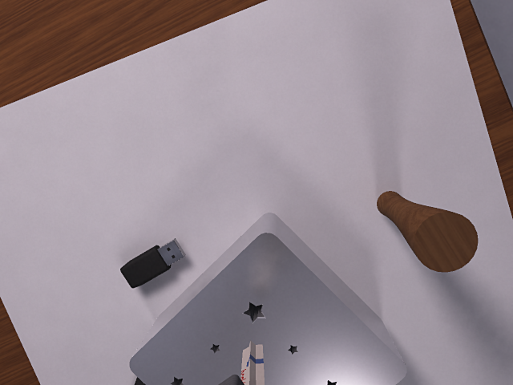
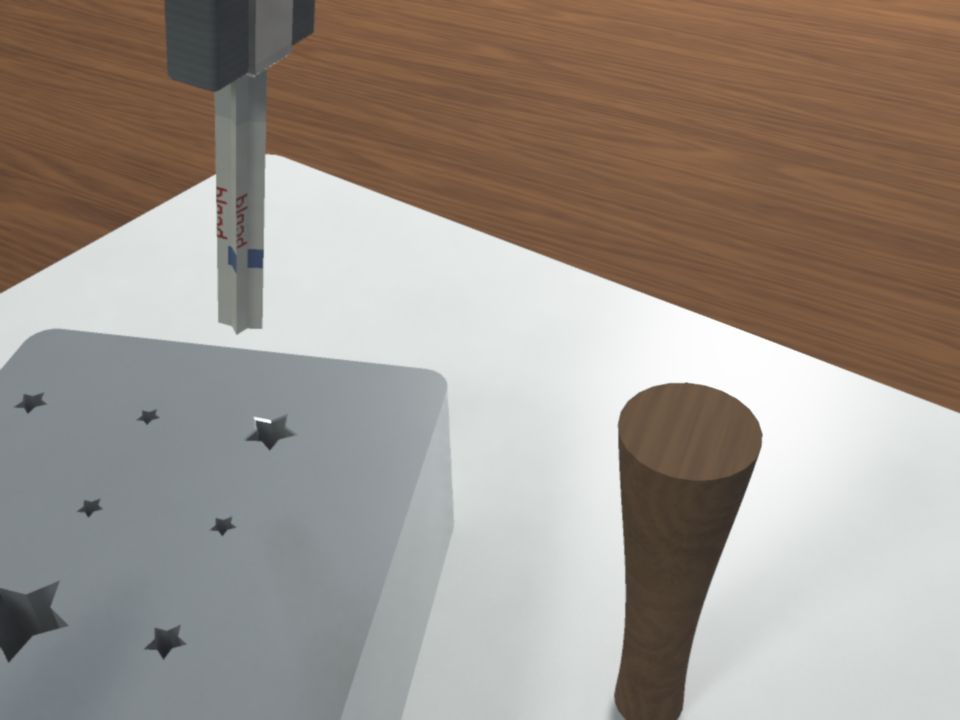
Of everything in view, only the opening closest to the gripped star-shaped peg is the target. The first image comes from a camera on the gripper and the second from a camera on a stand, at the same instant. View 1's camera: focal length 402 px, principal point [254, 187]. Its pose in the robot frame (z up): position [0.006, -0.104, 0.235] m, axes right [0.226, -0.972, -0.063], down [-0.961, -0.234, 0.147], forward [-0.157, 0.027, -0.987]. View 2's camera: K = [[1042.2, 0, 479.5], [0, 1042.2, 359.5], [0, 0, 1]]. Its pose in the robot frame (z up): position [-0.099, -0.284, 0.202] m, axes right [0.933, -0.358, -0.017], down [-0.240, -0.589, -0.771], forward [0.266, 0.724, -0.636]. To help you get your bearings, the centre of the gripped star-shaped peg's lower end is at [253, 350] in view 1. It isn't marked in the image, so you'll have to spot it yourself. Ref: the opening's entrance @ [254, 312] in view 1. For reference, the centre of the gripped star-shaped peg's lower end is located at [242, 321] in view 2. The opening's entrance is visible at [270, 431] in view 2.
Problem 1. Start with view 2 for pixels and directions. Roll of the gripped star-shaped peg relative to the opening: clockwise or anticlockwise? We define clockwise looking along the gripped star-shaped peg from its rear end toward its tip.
Clockwise
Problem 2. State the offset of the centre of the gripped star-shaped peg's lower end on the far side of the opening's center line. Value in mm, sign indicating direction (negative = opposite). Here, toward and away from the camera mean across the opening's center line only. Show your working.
View 2: tip at [242, 321], opening at [270, 431]
View 1: tip at [253, 350], opening at [254, 312]
Let g be the gap along the axis, d the offset away from view 2's camera, and s the offset to the right in view 2
s ≈ -1.2 mm
In view 2 it looks 22.2 mm out along the axis: 0.74 g + 0.67 d = 22.2
In view 1 it looks 1.9 mm across the axis (right is positive): -0.98 d + 0.17 s = 1.9
Solving: g = 31.9 mm, d = -2.1 mm
Answer: -2.1
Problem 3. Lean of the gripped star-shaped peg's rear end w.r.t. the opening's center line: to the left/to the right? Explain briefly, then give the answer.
Tip at [242, 321]
30 mm back along its center line: [242, 186]
If it were straight, that would be at [214, 187]
The difference has a component of 27.3 px to the right
At about 5.73 px/mm, that's 27.3 / 5.73 = 4.8 mm
Its rear end leans asin(4.8 / 30) = 9° that way, so its tip points to the left
Answer: Right
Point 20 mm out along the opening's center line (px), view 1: [251, 332]
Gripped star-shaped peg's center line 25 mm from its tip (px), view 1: [253, 378]
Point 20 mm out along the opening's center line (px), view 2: [256, 360]
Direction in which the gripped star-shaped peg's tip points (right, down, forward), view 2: [-0.14, 0.78, 0.61]
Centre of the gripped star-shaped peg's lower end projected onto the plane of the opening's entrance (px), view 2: [266, 438]
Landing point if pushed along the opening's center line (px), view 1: [257, 315]
